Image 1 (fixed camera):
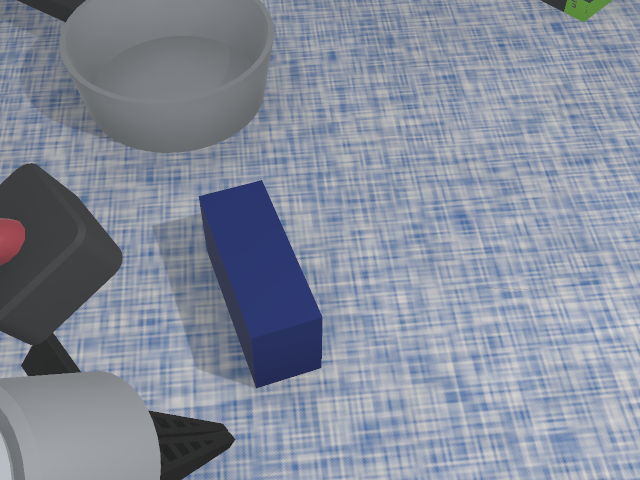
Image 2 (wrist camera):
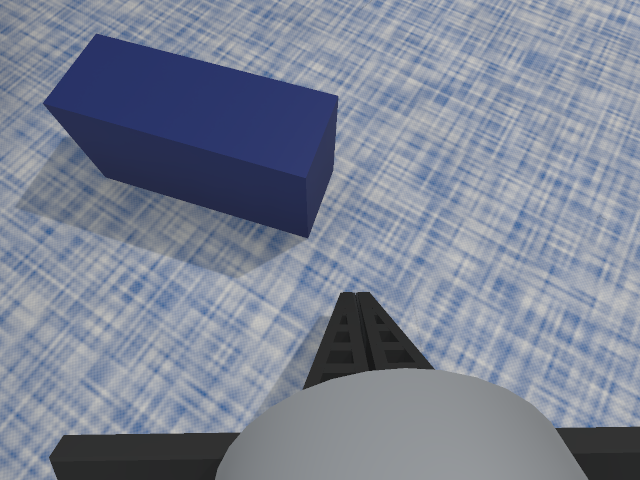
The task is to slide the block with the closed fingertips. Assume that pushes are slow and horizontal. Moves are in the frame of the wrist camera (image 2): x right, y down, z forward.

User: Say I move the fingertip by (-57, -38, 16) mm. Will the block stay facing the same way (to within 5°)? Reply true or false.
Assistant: true

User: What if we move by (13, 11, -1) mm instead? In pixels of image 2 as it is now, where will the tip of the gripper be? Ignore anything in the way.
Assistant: (391, 330)

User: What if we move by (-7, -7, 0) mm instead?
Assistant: (336, 278)

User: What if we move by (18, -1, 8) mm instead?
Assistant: (401, 293)
